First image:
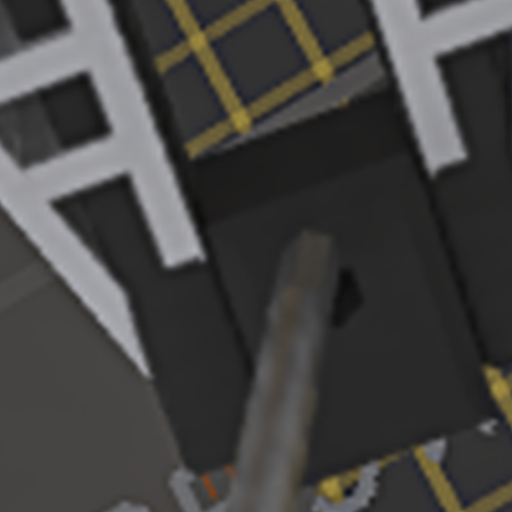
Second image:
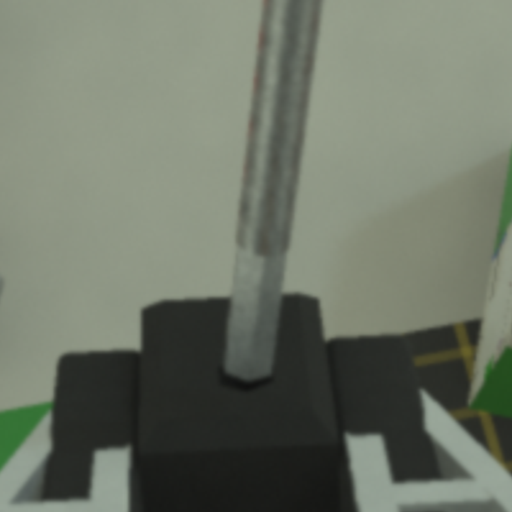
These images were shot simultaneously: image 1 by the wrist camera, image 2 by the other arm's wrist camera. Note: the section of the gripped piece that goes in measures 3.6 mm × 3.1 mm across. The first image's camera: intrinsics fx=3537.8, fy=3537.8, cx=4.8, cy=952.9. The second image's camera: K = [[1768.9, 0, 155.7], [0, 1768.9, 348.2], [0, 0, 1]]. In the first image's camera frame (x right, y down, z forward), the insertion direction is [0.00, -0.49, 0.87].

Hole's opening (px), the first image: (329, 296)
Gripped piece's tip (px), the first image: (311, 256)
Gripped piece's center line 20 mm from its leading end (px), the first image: (287, 377)
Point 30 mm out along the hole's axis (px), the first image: (372, 473)
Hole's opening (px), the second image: (245, 374)
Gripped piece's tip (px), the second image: (246, 368)
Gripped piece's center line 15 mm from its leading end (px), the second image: (271, 173)
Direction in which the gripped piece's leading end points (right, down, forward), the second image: [-0.07, 0.82, 0.57]
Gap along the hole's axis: 3 mm
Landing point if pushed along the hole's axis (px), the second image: (248, 406)
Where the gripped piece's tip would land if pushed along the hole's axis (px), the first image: (308, 240)
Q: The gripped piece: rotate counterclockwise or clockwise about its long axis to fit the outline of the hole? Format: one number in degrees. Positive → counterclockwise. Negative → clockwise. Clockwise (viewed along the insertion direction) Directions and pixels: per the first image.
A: 0
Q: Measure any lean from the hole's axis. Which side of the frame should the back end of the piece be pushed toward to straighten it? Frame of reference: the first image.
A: Right
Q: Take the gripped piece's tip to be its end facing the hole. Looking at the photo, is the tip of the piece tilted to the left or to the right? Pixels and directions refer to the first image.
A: To the right.
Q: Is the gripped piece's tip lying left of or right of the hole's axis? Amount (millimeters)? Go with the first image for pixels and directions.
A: 0 mm
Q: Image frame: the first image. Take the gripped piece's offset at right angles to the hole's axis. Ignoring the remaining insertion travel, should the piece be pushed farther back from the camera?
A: Yes.
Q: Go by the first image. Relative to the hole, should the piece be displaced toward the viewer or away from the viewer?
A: Away from the viewer
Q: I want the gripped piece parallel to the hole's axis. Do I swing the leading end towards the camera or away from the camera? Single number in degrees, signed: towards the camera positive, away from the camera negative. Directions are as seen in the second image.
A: +1
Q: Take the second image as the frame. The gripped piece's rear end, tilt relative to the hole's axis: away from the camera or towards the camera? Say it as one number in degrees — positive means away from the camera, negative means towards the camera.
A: -1
